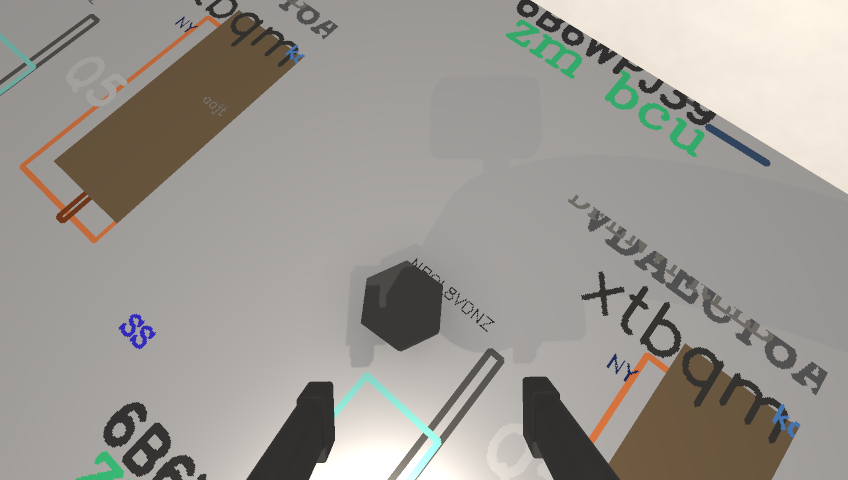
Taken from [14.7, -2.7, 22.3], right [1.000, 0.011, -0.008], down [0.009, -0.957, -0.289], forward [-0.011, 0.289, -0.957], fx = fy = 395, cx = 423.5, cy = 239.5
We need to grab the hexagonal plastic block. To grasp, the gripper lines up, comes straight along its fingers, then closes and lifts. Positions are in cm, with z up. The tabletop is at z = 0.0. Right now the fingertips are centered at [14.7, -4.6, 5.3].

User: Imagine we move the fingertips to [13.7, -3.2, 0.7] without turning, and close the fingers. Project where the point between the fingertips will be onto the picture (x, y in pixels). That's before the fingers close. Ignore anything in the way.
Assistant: [409, 369]

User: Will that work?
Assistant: No.
